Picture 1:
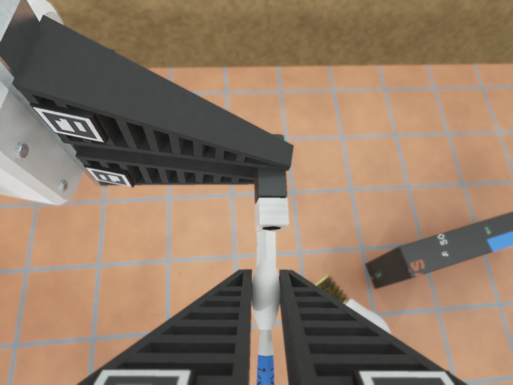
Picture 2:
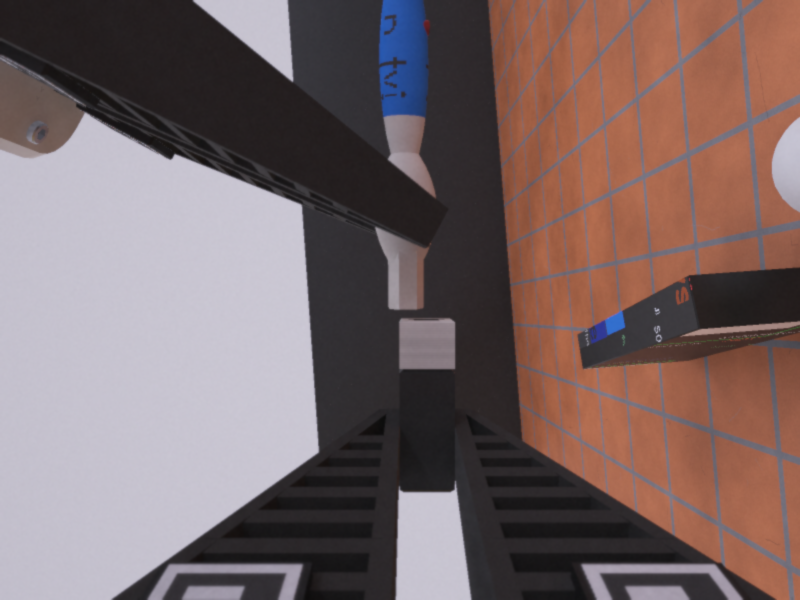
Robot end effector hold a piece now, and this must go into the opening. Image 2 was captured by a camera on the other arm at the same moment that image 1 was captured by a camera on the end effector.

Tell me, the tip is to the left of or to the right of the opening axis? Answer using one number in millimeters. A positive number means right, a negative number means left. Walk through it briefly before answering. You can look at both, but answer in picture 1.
Tip at (266,232), opening at (271,228)
Gap along the axis ≈ 2.5 mm
Pushed straight in, it lands at (265,225)
Its miss has a component of 5.7 px left
Scale that way ≈ 2.81 px/mm
Offset = 5.7 / 2.81 = 2.0 mm
Final answer: -2.0
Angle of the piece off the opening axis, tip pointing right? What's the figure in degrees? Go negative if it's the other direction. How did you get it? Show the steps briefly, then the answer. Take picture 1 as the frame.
Tip at (266,232)
30 mm back along its center line: (265,324)
If it were straight, that would be at (269,324)
The difference has a component of 3.6 px left
At about 3.1 px/mm, that's 3.6 / 3.1 = 1.2 mm
Its back end leans asin(1.2 / 30) = 2° that way, so its tip points right
Final answer: 2
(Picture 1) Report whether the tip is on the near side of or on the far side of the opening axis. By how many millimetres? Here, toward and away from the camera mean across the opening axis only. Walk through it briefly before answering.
Picture 1: tip at (266,232), opening at (271,228)
Picture 2: tip at (406,308), opening at (426,319)
Let g be the gap along the axis, d the offset away from picture 1's camera, and s the offset to the right in picture 1
s ≈ -2.0 mm
In picture 1 it looks 1.5 mm out along the axis: 0.98 g + 0.19 d = 1.5
In picture 2 it looks -4.1 mm across the axis (right is positive): 0.98 d - 0.21 s = -4.1
Solving: g = 2.4 mm, d = -4.6 mm
Final answer: Near side, 4.6 mm
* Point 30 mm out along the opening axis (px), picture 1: (275,316)
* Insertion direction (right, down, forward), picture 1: [-0.03, -0.96, 0.29]
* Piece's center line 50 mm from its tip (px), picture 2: (404,60)
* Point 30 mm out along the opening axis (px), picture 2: (426,177)
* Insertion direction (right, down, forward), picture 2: [0.00, 1.00, 0.01]
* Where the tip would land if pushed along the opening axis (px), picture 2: (406,320)
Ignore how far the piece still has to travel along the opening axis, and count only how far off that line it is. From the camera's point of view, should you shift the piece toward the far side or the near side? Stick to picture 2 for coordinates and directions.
The far side
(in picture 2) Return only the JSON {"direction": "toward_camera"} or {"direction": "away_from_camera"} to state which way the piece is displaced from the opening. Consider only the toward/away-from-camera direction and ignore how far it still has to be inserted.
{"direction": "toward_camera"}
